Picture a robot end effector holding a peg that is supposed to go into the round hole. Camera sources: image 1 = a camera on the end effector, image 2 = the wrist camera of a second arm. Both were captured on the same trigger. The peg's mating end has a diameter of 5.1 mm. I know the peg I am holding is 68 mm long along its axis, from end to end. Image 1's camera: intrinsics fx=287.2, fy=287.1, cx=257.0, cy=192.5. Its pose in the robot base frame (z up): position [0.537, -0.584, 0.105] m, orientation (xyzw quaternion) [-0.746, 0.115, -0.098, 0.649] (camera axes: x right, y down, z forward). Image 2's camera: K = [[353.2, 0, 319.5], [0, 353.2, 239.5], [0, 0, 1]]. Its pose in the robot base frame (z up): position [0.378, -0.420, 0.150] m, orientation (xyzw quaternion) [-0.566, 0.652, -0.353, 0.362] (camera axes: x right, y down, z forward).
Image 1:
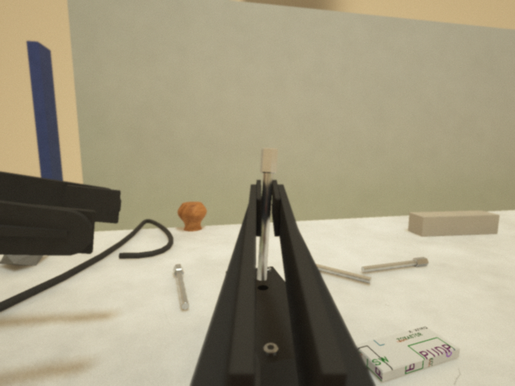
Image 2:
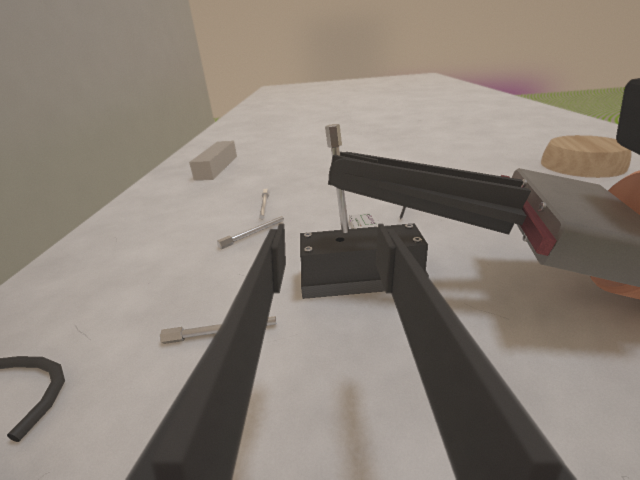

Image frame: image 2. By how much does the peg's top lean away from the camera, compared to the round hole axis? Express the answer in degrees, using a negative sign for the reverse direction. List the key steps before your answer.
Leading end at [345, 231]
50 mm back along its center line: [336, 156]
If it were straight, that would be at [342, 157]
The difference has a component of 1.8 px away from the camera
At about 0.48 px/mm, that's 1.8 / 0.48 = 3.8 mm
Its top leans asin(3.8 / 50) = 4° that way, so its leading end points towards the camera
Final answer: 4

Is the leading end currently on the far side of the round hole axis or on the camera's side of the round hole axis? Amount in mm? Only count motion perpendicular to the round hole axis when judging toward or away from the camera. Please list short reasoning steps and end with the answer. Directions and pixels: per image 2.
Image 2: leading end at [345, 231], round hole at [340, 239]
Image 1: leading end at [261, 279], round hole at [262, 287]
Let g be the gap along the axis, d the offset away from image 2's camera, and s the offset to the right in image 2
s ≈ 3.8 mm
In image 2 it looks 5.0 mm out along the axis: 0.87 g + 0.49 d = 5.0
In image 1 it looks -0.6 mm across the axis (right is positive): 0.98 d + 0.19 s = -0.6
Solving: g = 6.5 mm, d = -1.3 mm
Final answer: Camera's side, 1.3 mm

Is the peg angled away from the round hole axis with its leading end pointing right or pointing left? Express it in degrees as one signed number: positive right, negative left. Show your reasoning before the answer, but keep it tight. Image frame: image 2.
Leading end at [345, 231]
50 mm back along its center line: [336, 156]
If it were straight, that would be at [342, 157]
The difference has a component of 6.2 px left
At about 1.69 px/mm, that's 6.2 / 1.69 = 3.7 mm
Its top leans asin(3.7 / 50) = 4° that way, so its leading end points right
Final answer: 4
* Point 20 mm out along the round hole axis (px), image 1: [262, 252]
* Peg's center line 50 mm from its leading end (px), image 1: [267, 183]
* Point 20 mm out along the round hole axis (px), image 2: [338, 212]
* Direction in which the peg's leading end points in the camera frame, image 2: [0.14, 0.90, 0.42]
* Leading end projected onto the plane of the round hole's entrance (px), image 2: [345, 240]
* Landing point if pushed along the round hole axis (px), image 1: [261, 291]
